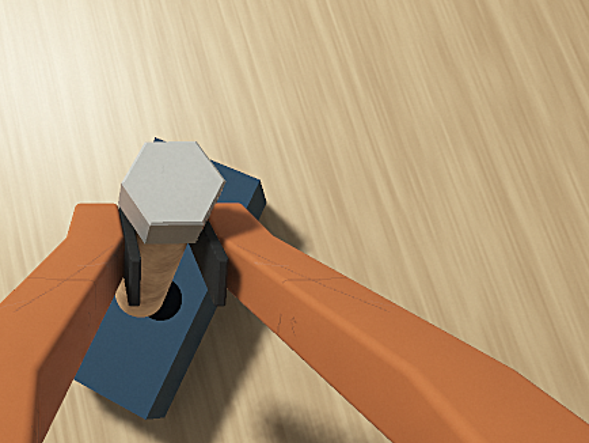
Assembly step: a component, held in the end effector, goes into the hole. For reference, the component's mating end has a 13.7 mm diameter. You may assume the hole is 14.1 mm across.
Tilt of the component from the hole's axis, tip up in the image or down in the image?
Down
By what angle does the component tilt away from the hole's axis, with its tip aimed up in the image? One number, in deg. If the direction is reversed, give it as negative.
-8
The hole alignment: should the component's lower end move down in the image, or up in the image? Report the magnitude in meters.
Up, 0.003 m
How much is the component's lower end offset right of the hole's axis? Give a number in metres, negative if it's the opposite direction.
0.002
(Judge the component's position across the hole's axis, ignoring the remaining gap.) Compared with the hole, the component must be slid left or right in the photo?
Left
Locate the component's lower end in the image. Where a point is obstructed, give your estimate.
(139, 294)
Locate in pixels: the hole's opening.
(160, 299)
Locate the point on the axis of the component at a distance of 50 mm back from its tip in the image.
(158, 232)
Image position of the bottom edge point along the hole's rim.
(161, 320)
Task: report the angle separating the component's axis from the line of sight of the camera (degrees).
17°
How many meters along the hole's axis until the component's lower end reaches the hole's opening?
Can't tell exactly from nearly end-on: roughly 0.024 to 0.051 m. A side view would settle it.
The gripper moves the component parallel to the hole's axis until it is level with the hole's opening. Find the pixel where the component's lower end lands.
(165, 309)
